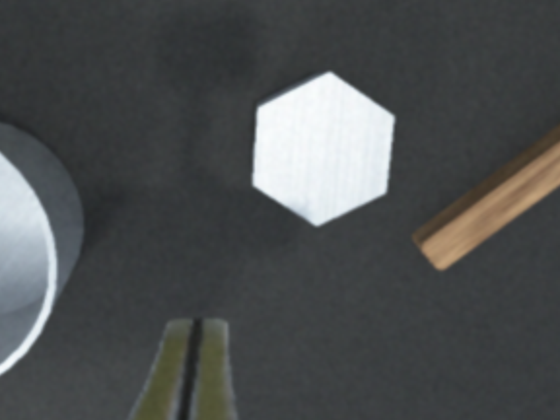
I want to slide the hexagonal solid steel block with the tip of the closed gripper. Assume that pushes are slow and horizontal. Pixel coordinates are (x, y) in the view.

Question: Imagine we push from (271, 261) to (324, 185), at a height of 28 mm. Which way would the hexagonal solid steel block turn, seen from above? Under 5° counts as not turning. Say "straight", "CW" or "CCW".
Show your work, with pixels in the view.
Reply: In the view, it goes mostly up.
The center of mass is at (317, 145).
The push's line passes right of the center of mass.
Pushing up, right of the center of mass, turns it counterclockwise.
Answer: CCW
